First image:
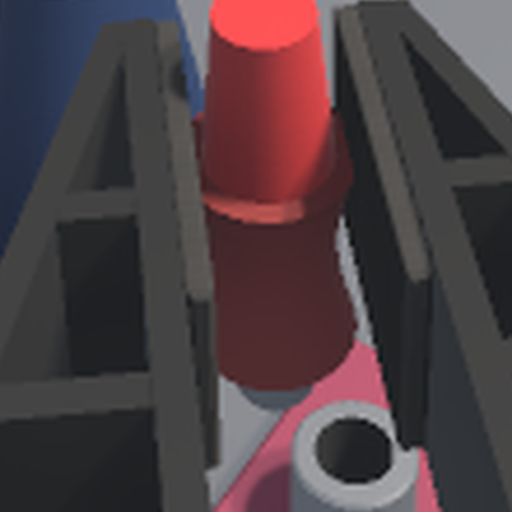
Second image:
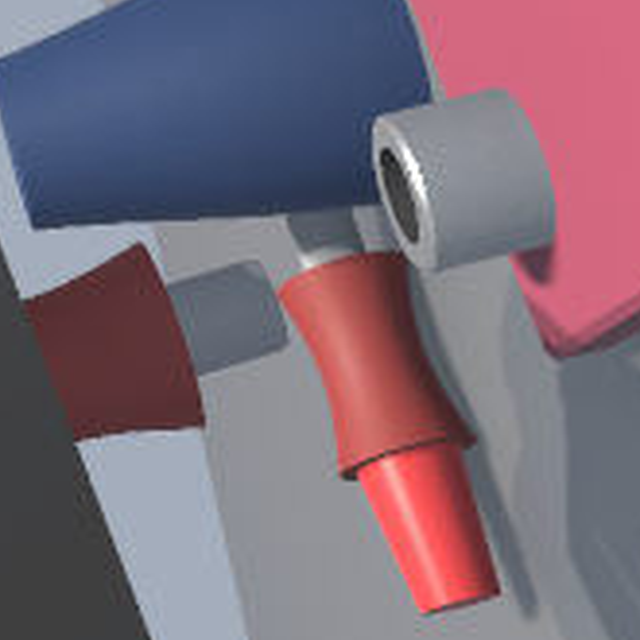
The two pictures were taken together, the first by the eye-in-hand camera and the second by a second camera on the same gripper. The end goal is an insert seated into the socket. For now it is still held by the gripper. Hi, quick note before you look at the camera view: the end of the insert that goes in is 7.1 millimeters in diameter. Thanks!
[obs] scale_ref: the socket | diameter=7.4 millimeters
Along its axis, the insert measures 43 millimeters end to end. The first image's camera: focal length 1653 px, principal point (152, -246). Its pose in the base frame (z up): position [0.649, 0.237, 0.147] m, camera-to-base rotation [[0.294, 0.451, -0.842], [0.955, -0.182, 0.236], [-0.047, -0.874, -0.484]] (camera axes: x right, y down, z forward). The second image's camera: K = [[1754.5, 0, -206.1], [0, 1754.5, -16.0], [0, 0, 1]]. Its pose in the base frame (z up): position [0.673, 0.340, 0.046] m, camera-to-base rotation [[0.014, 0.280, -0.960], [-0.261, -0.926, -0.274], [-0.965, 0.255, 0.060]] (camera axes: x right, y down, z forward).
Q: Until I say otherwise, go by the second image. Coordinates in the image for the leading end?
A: (270, 303)
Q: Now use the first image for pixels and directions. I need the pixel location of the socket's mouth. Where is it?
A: (354, 450)
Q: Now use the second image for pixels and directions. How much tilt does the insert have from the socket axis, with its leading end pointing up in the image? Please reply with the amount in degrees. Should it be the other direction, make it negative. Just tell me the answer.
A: 3
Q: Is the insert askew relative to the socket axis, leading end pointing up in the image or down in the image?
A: Up
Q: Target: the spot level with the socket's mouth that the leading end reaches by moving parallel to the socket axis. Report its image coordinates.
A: (406, 269)
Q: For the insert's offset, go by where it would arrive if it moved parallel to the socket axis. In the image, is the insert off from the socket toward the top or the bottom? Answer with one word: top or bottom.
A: bottom
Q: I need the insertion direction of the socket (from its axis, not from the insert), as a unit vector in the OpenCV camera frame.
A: [0.97, -0.25, -0.06]
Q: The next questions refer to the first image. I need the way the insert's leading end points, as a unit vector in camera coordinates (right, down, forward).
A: [0.06, 0.84, 0.53]
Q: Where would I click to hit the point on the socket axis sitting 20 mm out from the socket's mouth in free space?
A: (357, 296)
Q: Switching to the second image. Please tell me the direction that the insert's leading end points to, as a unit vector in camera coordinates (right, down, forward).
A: [0.96, -0.30, -0.02]
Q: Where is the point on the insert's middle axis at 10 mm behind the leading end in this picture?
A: (144, 341)
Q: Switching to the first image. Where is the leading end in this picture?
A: (275, 378)
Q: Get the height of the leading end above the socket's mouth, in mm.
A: 10
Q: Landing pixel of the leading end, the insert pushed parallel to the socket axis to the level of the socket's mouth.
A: (276, 456)
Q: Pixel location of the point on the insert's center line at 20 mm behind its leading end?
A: (270, 224)
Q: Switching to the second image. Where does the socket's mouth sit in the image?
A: (399, 195)
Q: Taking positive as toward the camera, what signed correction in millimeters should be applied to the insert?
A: +5 mm
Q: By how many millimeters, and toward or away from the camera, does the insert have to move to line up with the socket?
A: 5 mm toward the camera.
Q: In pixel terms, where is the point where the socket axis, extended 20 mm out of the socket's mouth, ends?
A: (133, 262)
